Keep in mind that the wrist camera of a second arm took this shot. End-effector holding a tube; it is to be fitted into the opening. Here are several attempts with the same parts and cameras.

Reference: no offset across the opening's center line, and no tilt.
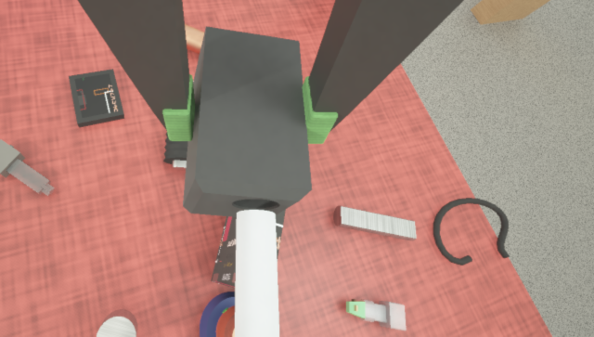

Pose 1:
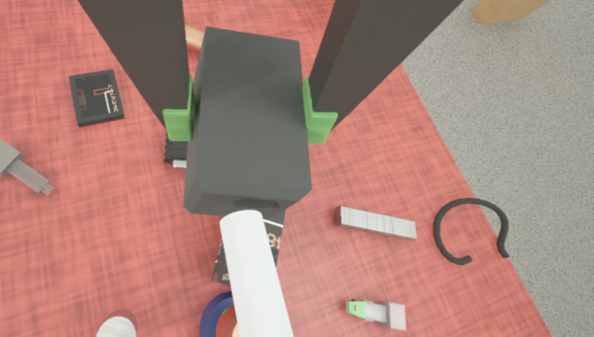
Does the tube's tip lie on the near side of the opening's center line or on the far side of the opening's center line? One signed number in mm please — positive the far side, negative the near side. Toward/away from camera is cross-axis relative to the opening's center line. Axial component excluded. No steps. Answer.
-9

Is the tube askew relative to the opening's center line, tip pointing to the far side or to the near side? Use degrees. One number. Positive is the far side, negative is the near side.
+11
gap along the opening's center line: 5 mm

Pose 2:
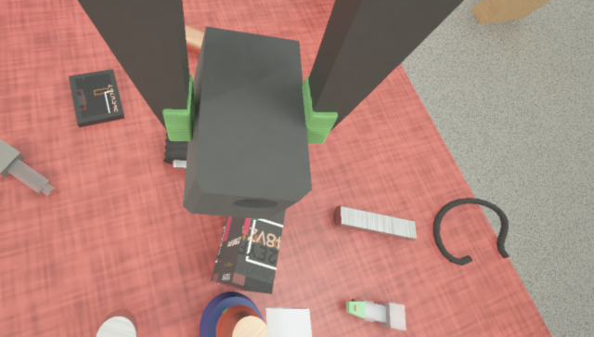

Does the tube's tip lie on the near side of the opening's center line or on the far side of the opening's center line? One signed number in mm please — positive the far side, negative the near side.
+3

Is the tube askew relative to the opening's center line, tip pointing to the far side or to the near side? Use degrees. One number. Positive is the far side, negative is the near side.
-1
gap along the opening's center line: 22 mm

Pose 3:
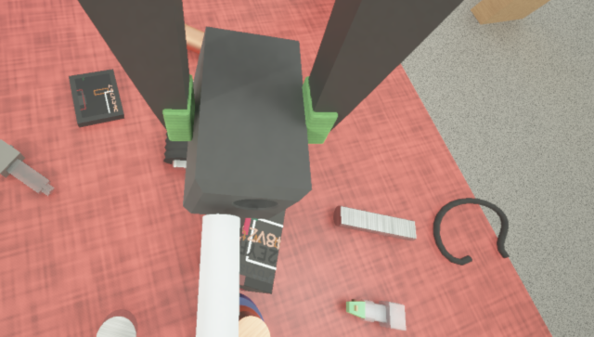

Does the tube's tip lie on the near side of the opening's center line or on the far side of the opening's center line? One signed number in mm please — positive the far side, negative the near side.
+4

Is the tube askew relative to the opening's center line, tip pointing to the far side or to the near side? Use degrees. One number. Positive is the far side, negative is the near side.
0
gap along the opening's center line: 3 mm

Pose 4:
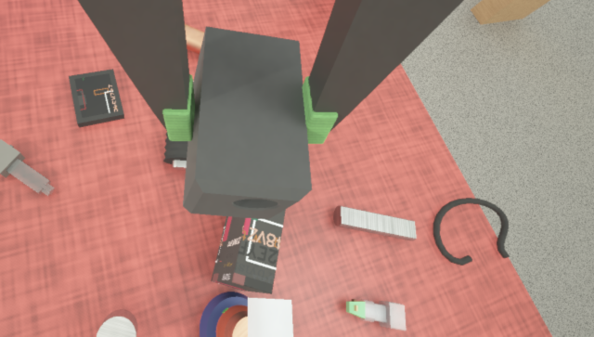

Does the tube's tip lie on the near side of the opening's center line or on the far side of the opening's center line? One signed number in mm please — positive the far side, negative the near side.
-1

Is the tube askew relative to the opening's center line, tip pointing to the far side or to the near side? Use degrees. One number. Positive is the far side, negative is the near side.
0
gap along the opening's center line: 21 mm

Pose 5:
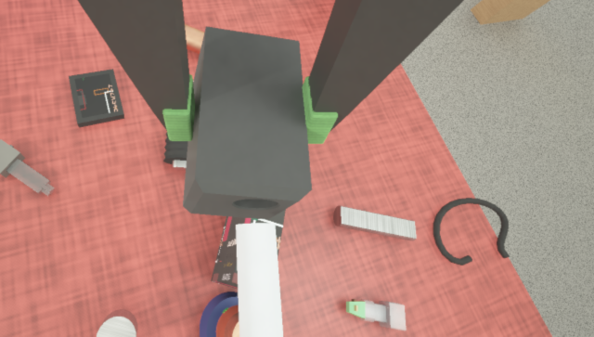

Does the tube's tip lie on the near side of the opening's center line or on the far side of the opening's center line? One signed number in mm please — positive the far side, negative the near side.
0

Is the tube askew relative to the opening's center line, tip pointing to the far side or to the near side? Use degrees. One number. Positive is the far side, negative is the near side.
-7
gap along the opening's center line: 5 mm

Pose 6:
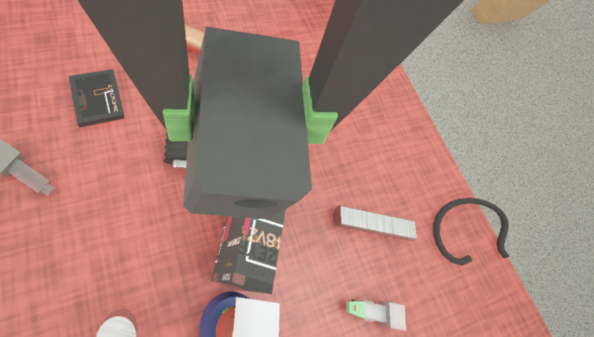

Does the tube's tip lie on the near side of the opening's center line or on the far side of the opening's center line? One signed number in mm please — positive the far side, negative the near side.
0

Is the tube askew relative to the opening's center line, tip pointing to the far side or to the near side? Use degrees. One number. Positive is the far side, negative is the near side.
+1
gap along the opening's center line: 21 mm

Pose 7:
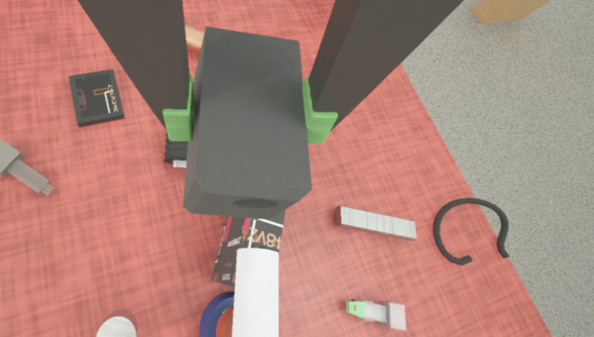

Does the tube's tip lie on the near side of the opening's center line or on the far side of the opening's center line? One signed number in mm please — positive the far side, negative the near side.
-1

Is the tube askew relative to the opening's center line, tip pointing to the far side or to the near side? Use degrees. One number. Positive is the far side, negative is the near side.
+3
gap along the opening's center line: 11 mm
